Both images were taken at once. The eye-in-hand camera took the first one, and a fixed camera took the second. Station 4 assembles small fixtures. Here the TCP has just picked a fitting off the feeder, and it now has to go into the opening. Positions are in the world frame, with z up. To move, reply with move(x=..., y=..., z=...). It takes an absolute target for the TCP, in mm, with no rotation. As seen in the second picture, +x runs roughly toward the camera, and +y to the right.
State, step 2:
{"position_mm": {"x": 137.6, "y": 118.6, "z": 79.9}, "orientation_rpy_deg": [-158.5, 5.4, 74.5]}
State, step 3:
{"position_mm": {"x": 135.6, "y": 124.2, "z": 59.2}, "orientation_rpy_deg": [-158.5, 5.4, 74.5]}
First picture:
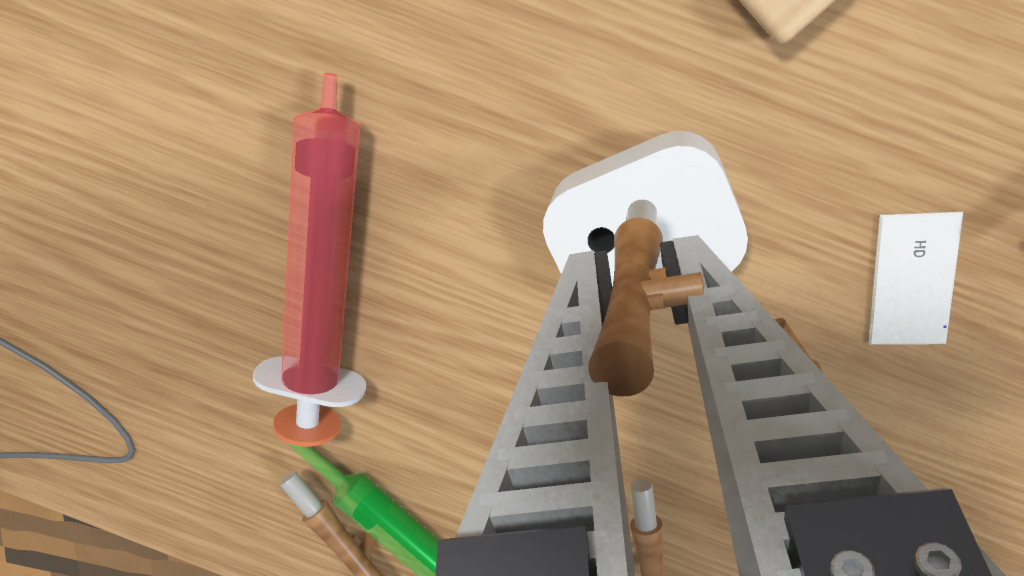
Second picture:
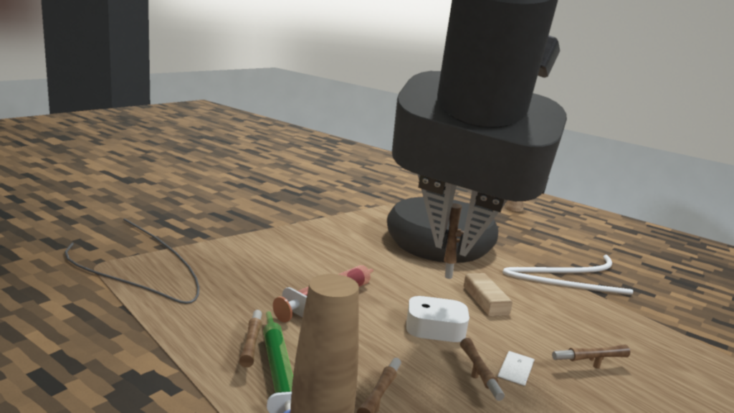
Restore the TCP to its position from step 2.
move(x=137.6, y=118.6, z=79.9)
